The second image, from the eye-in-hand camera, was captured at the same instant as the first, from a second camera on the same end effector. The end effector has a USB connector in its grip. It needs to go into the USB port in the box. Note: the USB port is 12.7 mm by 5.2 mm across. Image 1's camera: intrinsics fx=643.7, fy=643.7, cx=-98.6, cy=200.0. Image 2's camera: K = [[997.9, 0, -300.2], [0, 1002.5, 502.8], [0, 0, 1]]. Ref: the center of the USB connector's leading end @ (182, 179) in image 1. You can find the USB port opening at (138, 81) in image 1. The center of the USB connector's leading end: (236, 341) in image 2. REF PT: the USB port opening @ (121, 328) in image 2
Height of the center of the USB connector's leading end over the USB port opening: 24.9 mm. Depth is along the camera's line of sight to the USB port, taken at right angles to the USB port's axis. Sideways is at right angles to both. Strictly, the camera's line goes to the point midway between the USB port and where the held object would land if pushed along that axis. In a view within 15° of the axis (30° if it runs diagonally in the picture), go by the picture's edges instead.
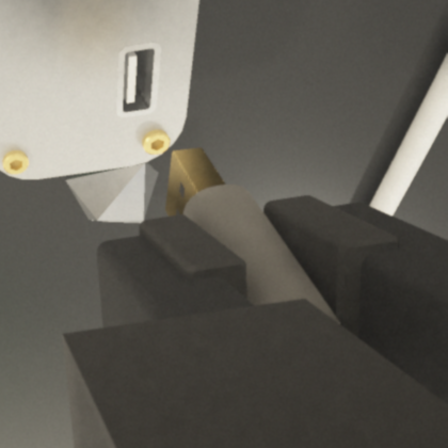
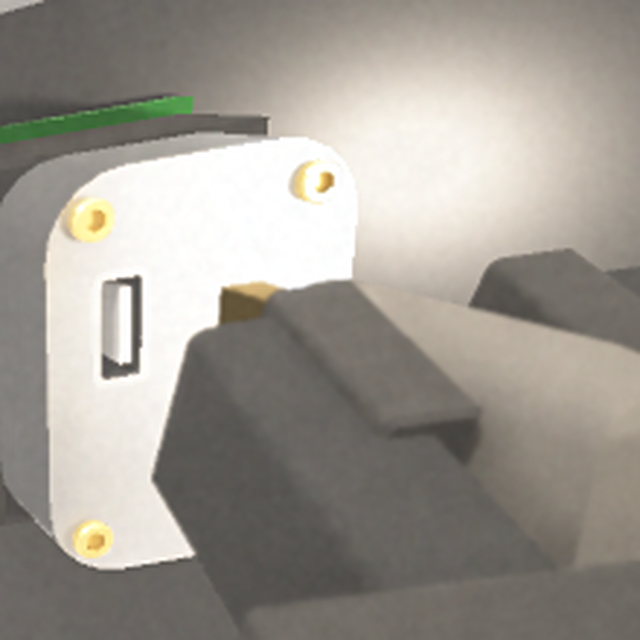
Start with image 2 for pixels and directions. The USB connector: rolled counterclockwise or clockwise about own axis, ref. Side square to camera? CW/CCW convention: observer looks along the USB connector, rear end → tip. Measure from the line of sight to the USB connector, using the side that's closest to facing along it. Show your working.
Across its tip, its midline runs from (232, 399) to (240, 281)
Square to the camera, that would run from (205, 396) to (268, 284)
So it's rolled about 28° counterclockwise
=> counterclockwise
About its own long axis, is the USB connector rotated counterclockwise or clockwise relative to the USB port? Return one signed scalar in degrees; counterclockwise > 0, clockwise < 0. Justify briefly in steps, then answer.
Across its tip, its midline runs from (232, 399) to (240, 281)
Matched to the USB port, that would run from (233, 398) to (239, 282)
So it's rolled about 1° clockwise
=> -1
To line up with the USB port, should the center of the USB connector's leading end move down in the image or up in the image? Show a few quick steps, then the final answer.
Tip at (236, 341), USB port at (121, 328)
Gap along the axis ≈ 24.9 mm
Pushed straight in, it lands at (121, 295)
Its miss has a component of 30.0 px up in the image
Scale that way ≈ 8.57 px/mm
Offset = 30.0 / 8.57 = 3.5 mm
=> down
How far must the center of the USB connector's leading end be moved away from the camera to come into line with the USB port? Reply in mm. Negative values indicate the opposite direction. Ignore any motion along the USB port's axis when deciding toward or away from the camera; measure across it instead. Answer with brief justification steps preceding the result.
Image 2: tip at (236, 341), USB port at (121, 328)
Image 1: tip at (182, 179), USB port at (138, 81)
Let g be the gap along the axis, d the offset away from image 2's camera, and s the offset downward in image 2
s ≈ -3.5 mm
In image 2 it looks 10.2 mm out along the axis: 0.49 g + 0.87 d + 0.02 s = 10.2
In image 1 it looks 17.0 mm out along the axis: 0.56 g - 0.71 d - 0.43 s = 17.0
Solving: g = 24.9 mm, d = -2.2 mm
=> 2.2
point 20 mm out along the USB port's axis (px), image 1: (174, 140)
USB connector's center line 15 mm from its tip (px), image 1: (219, 243)
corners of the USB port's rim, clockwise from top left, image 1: (124, 52), (154, 47), (150, 108), (122, 112)
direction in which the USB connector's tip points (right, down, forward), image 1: [0.00, -0.62, 0.78]
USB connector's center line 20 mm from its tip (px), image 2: (374, 397)
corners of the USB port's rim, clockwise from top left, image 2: (100, 280), (142, 273), (141, 373), (100, 380)
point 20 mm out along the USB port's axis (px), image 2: (208, 368)
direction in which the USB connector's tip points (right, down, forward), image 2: [-0.07, -0.38, 0.92]
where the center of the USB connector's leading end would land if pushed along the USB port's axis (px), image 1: (137, 100)
